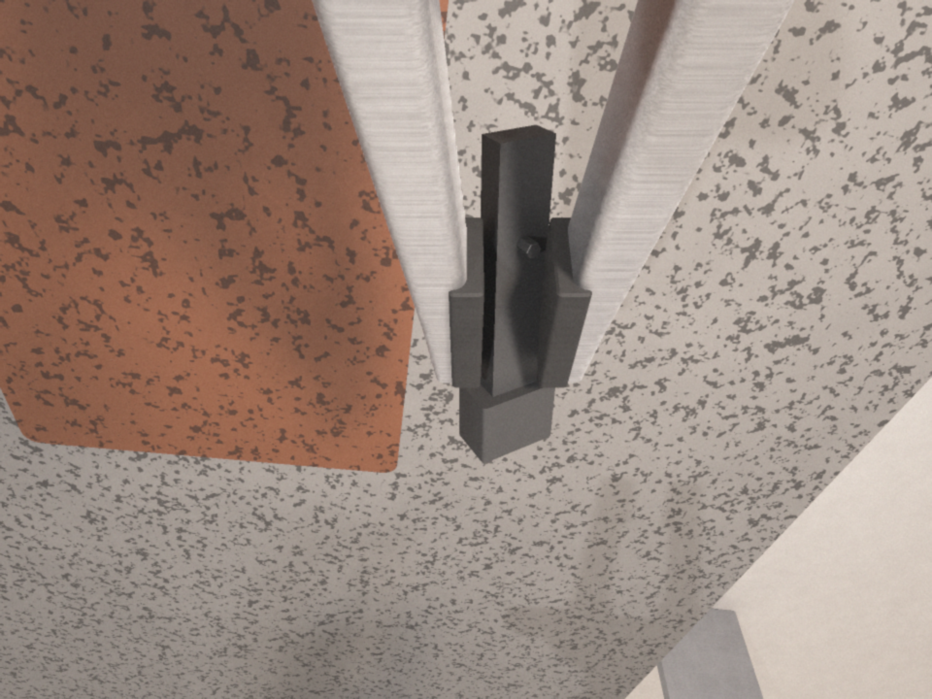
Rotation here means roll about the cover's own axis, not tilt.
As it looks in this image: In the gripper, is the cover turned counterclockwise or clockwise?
Counterclockwise
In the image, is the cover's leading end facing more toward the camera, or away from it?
Away
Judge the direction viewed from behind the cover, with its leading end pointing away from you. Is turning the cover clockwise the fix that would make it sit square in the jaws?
Yes
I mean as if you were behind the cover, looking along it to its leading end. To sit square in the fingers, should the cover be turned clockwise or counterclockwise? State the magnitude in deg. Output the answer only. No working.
Clockwise, 30°
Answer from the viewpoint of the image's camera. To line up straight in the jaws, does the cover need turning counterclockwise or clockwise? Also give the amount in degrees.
Clockwise, 30°
